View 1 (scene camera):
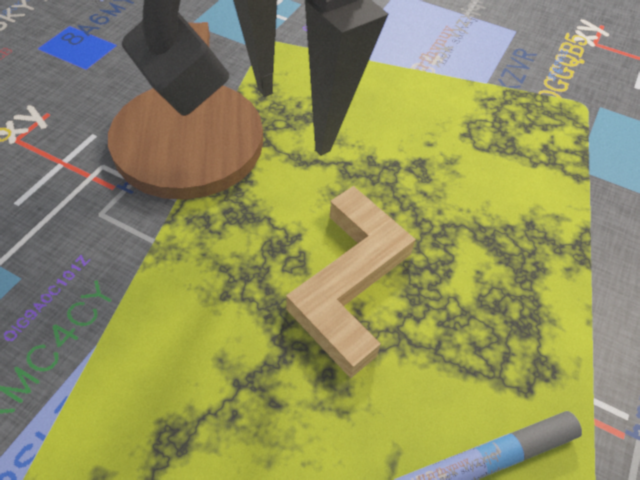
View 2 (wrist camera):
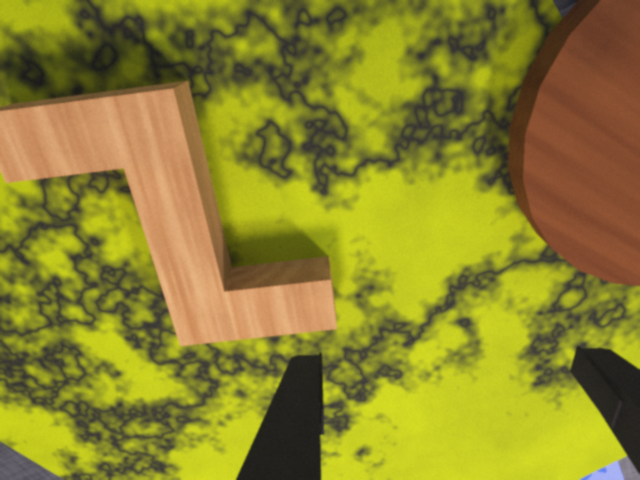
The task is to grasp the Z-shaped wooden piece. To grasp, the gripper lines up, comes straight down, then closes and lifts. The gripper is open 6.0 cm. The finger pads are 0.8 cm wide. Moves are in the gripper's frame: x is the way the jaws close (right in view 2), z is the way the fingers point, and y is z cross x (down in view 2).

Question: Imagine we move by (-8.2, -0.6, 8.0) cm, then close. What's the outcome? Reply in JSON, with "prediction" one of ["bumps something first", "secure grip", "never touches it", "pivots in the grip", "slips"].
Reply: {"prediction": "secure grip"}

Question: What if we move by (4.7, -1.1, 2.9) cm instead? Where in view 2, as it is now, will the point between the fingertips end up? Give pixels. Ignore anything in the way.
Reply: (589, 258)

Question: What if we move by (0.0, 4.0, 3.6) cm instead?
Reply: (409, 383)

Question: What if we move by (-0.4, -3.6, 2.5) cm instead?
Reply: (422, 183)

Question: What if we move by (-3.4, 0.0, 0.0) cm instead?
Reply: (305, 365)
